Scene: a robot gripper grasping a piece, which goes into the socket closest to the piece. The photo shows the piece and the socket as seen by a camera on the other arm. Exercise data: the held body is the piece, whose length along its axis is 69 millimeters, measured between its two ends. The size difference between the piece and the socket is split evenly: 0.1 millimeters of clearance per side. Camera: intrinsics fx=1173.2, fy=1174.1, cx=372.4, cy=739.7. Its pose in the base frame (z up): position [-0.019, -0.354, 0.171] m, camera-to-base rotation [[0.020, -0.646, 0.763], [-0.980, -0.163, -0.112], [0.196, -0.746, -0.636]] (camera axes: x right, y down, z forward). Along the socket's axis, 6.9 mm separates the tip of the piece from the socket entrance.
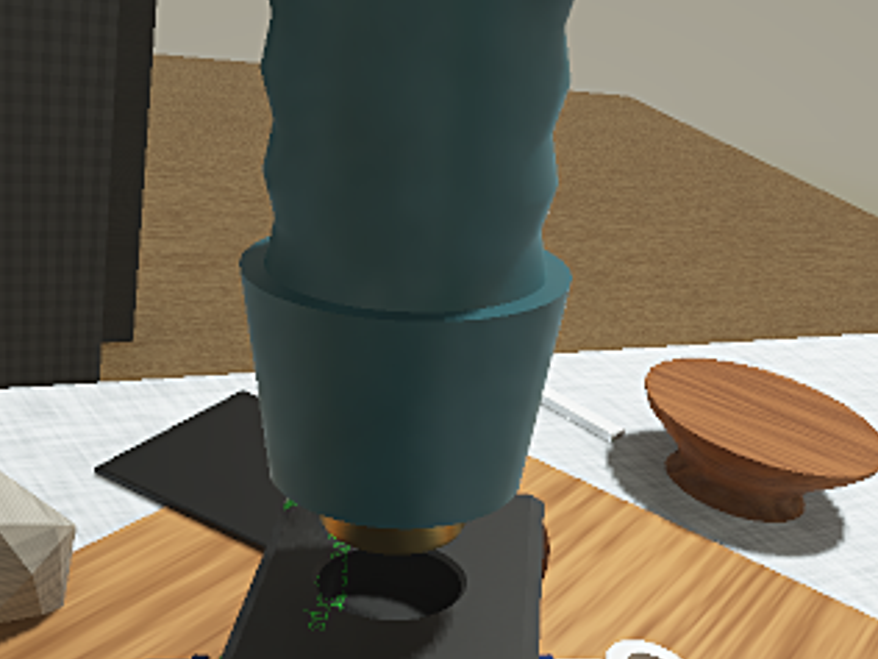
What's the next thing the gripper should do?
It's lined up and straight, so guide it straight in.
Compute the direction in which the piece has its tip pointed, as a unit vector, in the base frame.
[-0.04, -0.16, -0.99]
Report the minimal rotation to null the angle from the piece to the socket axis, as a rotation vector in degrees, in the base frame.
[0, 0, 0]
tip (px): (392, 520)
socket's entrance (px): (389, 578)
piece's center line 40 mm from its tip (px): (415, 80)
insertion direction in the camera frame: [-0.03, 0.78, 0.62]
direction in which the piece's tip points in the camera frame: [-0.04, 0.79, 0.62]
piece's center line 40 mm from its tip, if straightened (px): (412, 81)
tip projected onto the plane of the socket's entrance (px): (389, 578)
